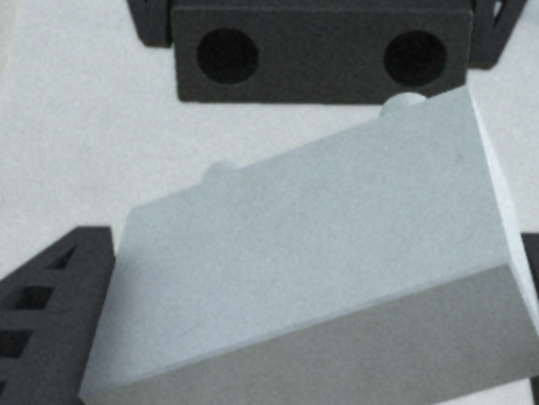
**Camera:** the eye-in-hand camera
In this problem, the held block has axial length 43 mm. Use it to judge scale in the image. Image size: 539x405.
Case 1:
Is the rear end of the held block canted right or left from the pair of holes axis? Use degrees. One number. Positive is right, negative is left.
0
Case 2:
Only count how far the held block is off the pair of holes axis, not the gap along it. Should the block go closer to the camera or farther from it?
Closer
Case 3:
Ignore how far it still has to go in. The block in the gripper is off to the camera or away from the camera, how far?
Away from the camera, 8 mm.
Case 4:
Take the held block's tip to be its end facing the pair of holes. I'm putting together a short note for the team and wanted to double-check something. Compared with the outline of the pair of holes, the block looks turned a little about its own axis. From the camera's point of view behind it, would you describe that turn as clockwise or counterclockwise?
Counterclockwise
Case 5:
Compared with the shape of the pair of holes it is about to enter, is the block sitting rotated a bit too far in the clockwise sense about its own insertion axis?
No
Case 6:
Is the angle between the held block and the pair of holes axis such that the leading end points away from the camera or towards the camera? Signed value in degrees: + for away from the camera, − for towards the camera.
0
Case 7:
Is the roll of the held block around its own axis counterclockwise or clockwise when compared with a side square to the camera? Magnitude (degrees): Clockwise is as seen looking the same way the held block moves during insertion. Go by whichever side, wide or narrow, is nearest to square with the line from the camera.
counterclockwise, 24°
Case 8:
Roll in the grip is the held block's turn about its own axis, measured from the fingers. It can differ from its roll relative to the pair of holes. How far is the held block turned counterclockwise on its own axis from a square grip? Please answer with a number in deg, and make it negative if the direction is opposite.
24
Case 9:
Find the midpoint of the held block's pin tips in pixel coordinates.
[316, 149]
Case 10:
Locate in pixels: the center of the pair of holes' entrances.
[321, 59]
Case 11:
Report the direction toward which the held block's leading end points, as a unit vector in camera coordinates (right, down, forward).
[0.02, -0.57, 0.82]
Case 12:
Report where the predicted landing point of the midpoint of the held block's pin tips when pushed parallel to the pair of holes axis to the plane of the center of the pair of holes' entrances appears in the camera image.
[316, 110]
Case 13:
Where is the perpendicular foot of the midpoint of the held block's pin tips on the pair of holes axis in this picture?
[320, 95]
